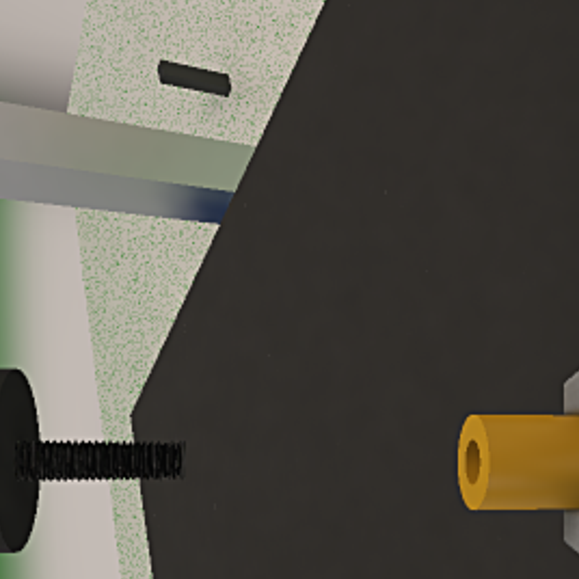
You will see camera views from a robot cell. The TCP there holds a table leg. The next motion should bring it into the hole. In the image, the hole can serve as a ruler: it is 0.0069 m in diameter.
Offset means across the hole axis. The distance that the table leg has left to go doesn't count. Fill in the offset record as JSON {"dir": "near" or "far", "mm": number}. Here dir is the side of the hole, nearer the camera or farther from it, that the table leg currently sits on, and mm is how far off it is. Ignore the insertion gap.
{"dir": "far", "mm": 3.2}
